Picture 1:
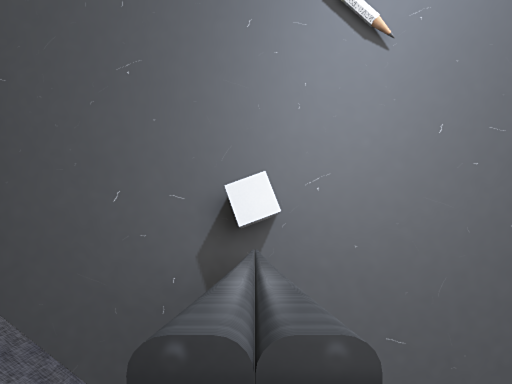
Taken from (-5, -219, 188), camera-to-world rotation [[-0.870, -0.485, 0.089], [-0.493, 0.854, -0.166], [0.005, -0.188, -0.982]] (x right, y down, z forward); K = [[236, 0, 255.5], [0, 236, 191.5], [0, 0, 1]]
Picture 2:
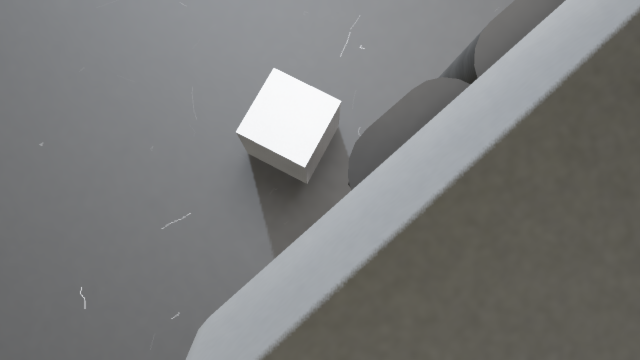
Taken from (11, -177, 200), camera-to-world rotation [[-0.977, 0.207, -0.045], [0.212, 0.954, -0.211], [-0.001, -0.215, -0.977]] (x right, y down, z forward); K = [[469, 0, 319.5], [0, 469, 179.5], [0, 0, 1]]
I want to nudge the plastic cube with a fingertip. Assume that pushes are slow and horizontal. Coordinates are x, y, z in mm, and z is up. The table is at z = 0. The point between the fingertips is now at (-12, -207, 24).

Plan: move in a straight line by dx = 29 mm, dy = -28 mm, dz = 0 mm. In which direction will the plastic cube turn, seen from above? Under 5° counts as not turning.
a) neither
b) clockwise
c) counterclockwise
b
